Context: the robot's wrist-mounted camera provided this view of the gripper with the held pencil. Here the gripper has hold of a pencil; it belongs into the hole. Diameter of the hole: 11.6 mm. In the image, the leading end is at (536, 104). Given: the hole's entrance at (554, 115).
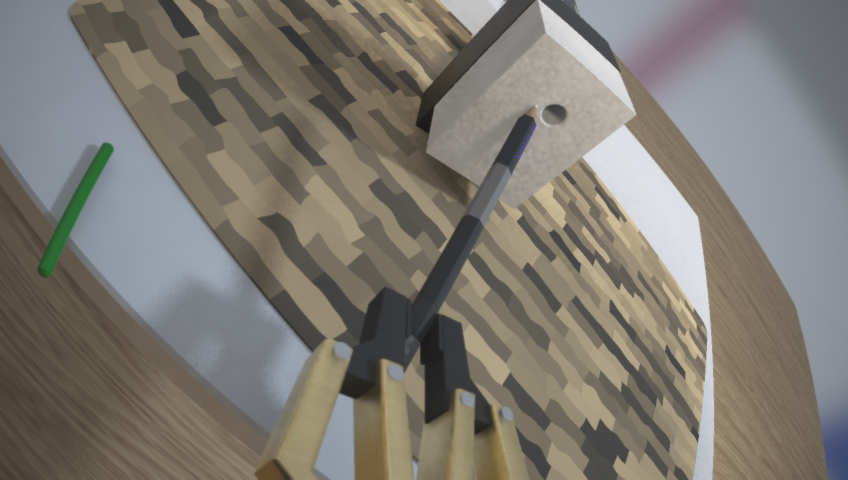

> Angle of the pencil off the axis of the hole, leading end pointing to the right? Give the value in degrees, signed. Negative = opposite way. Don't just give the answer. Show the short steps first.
Leading end at (536, 104)
50 mm back along its center line: (496, 179)
If it were straight, that would be at (544, 178)
The difference has a component of 48.8 px to the left
At about 2.66 px/mm, that's 48.8 / 2.66 = 18.3 mm
Its tail end leans asin(18.3 / 50) = 21° that way, so its leading end points to the right
Answer: 21

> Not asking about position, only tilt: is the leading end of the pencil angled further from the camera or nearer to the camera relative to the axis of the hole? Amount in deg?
Nearer, 1 degree

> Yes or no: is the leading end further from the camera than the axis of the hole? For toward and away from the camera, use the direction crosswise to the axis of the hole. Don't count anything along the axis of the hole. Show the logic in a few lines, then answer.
Leading end at (536, 104), hole at (554, 115)
Gap along the axis ≈ 1.2 mm
Pushed straight in, it lands at (536, 103)
Its miss has a component of 14.7 px nearer to the camera
Scale that way ≈ 1.83 px/mm
Offset = 14.7 / 1.83 = 8.0 mm
Answer: No

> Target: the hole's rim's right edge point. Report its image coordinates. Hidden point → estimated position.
(566, 114)

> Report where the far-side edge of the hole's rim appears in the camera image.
(555, 125)

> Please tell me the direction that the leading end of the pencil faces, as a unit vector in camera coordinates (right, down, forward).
[0.46, -0.75, 0.48]

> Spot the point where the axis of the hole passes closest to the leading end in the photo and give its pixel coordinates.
(554, 117)

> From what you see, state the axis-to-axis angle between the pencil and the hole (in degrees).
22 degrees
